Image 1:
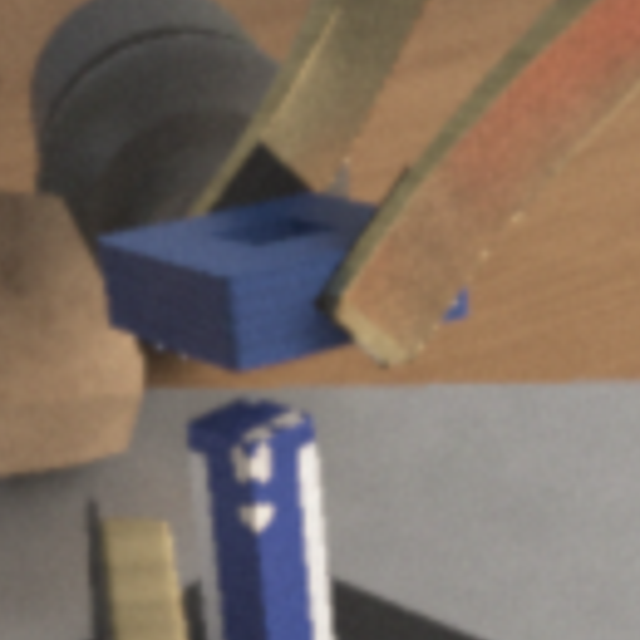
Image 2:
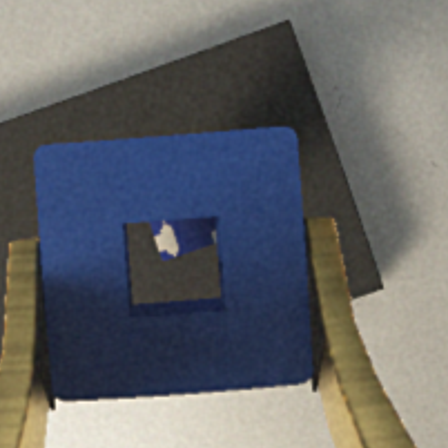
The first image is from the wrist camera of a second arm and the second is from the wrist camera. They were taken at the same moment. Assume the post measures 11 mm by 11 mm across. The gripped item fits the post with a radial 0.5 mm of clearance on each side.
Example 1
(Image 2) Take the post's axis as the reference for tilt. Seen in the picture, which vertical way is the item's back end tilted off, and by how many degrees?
Down, 3°
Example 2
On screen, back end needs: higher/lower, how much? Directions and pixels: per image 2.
Higher, 3°
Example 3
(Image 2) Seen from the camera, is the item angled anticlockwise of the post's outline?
No
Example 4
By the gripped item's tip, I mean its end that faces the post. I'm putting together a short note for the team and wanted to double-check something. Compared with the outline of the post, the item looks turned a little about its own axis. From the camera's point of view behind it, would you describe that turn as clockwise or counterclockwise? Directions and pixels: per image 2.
Clockwise
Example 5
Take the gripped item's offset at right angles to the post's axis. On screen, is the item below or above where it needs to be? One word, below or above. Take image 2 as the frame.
below
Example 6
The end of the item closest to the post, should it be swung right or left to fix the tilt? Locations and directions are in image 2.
It should be swung right.
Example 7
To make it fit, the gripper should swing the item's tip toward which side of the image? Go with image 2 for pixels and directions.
Right
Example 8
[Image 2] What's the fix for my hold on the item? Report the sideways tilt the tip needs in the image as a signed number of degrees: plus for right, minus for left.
8°
